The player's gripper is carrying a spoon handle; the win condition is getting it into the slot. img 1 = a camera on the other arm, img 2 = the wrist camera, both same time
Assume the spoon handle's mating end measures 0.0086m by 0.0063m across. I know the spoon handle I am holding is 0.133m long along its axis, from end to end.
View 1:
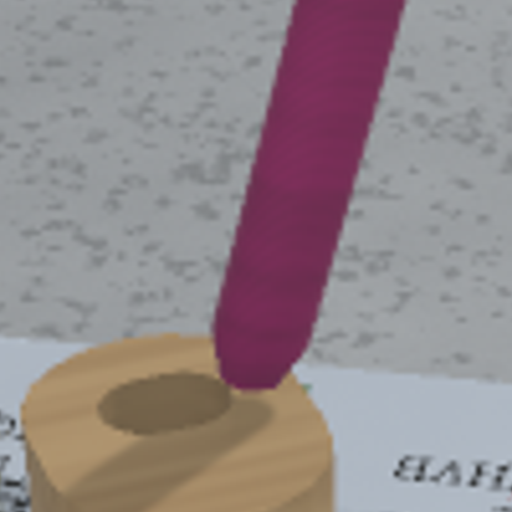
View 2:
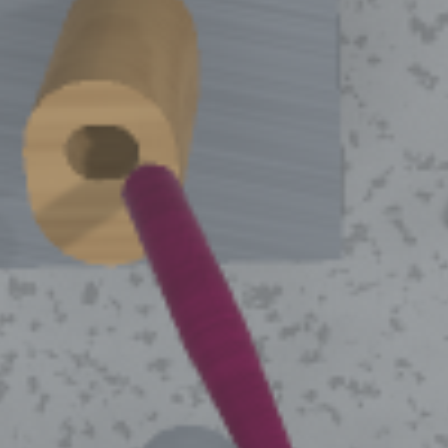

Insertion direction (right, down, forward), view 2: [0.05, -0.58, 0.82]
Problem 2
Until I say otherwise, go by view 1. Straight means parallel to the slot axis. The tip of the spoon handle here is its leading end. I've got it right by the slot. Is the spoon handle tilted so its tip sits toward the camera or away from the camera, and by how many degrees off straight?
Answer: Tip toward the camera, 3°
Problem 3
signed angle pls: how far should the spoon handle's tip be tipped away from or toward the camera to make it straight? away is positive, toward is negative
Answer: +3°
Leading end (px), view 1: [249, 378]
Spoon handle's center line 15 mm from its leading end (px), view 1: [294, 209]
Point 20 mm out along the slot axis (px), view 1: [149, 178]
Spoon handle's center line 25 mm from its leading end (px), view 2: [179, 256]
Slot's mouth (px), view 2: [102, 152]
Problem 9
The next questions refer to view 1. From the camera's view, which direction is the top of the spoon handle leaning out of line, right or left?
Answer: Right
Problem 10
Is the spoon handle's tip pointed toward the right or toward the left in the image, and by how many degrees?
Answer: Toward the left, 16°
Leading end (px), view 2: [144, 176]
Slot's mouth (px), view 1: [165, 402]
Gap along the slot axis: 2.4 mm
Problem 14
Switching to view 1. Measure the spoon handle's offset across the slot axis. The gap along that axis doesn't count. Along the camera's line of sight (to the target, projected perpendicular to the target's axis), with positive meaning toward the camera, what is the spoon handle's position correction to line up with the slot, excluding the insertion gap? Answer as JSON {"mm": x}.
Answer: {"mm": -1.2}
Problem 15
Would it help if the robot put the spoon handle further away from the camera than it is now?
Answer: Yes
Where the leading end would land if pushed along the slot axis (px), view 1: [250, 404]
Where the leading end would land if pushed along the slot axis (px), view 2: [146, 170]
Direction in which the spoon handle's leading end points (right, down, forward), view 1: [-0.22, 0.78, 0.59]
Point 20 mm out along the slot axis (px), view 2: [86, 212]
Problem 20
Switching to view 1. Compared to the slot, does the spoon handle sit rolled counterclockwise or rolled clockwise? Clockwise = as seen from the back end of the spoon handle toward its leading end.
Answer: Counterclockwise
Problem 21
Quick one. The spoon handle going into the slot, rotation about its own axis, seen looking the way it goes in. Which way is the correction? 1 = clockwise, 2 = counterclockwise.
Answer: 1
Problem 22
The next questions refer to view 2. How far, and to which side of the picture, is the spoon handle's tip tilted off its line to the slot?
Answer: 16° to the left
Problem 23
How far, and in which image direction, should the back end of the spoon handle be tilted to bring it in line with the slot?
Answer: 16° to the left
